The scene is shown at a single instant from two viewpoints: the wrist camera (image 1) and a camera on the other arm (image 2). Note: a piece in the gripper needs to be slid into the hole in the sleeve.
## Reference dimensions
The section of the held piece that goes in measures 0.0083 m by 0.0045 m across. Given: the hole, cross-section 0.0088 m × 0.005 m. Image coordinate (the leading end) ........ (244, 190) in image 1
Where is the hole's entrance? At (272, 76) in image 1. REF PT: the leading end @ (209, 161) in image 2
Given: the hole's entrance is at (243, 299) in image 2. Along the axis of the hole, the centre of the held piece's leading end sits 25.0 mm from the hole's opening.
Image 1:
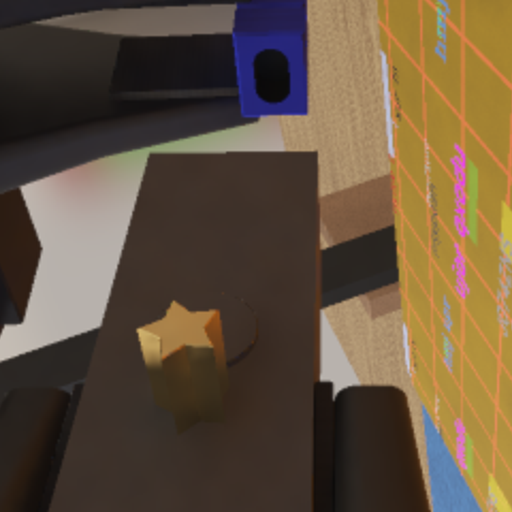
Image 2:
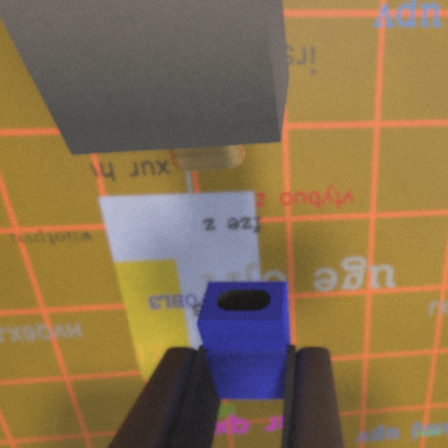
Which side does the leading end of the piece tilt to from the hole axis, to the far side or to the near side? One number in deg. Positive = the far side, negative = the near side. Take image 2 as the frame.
0
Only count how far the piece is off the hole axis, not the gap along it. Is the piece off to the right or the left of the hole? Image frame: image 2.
It's off to the left.
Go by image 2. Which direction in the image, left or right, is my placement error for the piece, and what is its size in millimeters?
Left, 1.2 mm
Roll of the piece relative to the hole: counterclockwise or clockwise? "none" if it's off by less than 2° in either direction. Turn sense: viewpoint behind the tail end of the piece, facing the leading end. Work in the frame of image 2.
none
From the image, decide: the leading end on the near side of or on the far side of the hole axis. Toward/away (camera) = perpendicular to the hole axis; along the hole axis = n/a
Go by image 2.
near side
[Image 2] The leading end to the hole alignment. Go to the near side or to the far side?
far side
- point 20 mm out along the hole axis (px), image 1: (267, 167)
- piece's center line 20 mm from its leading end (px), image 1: (229, 310)
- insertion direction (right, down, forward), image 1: [-0.01, -0.72, 0.69]
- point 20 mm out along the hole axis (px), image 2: (225, 189)
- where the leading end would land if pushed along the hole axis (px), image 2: (238, 310)
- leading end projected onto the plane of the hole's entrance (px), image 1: (253, 73)
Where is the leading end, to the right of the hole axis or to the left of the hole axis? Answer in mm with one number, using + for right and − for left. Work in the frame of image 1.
-2.5
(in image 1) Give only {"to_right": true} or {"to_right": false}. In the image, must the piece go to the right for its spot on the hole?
{"to_right": true}
